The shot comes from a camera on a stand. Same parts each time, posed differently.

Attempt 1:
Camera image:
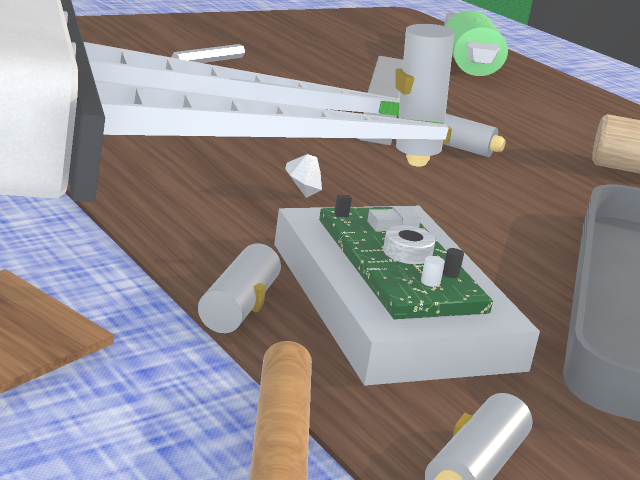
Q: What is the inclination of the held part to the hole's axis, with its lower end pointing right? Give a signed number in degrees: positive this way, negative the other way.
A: 4.6
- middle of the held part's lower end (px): (417, 163)
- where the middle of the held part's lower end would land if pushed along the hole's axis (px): (404, 235)
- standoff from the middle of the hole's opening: 28 mm

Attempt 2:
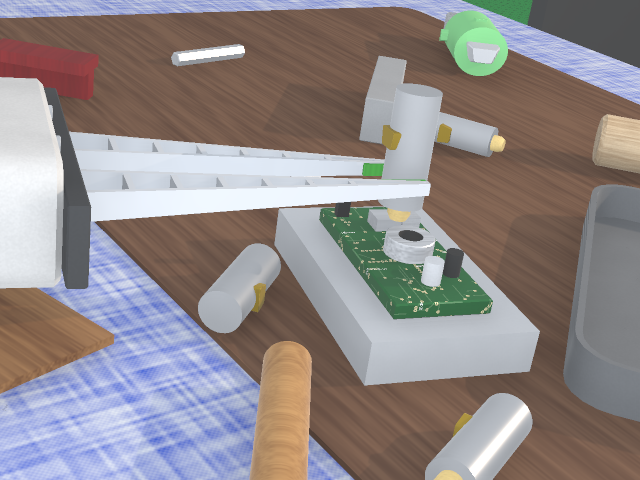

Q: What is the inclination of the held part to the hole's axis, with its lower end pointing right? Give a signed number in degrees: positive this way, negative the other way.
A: 0.6
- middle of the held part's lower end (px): (397, 218)
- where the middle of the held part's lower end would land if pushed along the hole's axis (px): (394, 236)
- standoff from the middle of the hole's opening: 7 mm
